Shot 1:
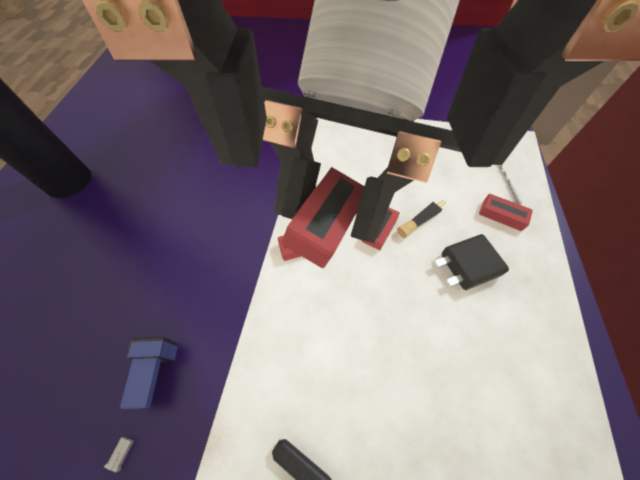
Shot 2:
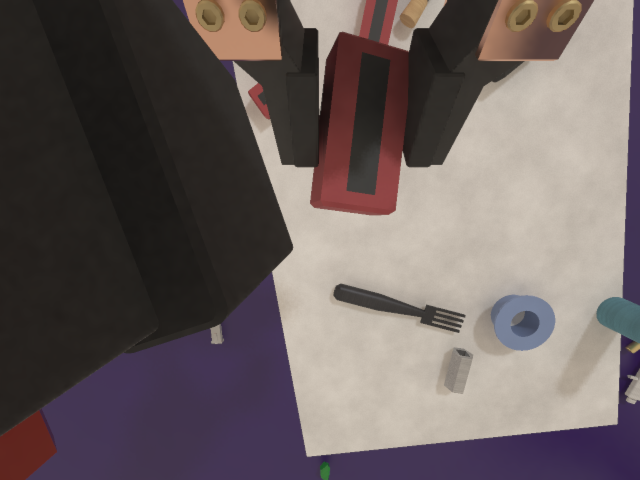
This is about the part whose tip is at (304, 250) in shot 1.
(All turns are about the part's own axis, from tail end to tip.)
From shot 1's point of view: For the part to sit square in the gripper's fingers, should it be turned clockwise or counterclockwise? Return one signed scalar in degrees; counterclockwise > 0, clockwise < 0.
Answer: +15
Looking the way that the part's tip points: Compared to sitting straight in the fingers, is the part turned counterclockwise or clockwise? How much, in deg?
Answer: counterclockwise, 15°
